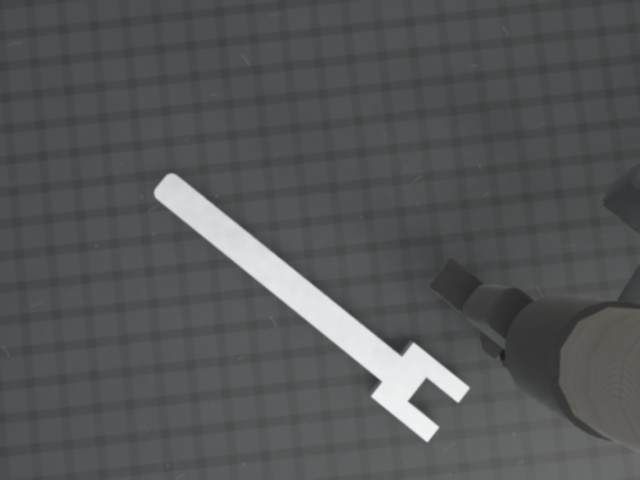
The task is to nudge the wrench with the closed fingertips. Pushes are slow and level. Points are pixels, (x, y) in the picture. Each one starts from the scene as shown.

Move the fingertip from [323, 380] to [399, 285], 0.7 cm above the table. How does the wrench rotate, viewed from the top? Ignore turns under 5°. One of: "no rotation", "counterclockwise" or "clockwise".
counterclockwise

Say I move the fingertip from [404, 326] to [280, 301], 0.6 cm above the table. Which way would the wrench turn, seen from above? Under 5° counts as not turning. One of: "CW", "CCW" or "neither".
neither

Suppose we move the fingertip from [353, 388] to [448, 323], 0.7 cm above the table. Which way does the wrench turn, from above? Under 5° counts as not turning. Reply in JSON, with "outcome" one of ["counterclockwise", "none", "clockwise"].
{"outcome": "counterclockwise"}

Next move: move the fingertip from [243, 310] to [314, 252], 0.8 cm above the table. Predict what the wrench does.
It slides, and turns clockwise by about 20° (seen from above).

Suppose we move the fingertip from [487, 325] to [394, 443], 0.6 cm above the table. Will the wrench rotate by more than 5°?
Yes

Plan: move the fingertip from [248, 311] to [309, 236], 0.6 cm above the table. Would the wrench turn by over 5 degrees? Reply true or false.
true
